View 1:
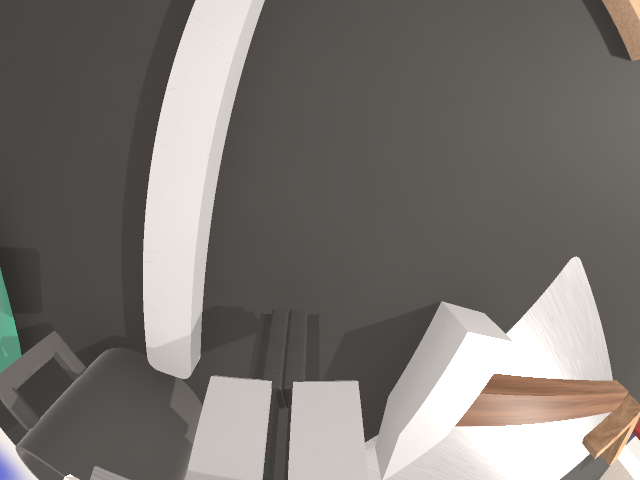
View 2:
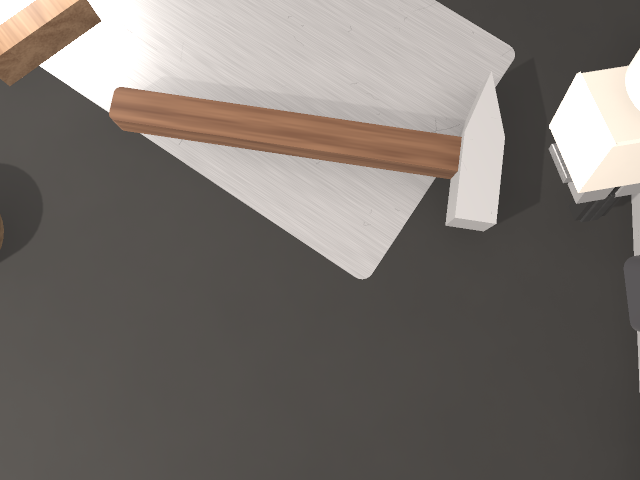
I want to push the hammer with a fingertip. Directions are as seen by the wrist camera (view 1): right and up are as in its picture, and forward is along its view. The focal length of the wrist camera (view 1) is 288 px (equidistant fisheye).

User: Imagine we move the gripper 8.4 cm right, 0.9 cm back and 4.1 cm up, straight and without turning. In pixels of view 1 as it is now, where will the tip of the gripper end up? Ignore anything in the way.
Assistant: [507, 213]

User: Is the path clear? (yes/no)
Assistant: yes
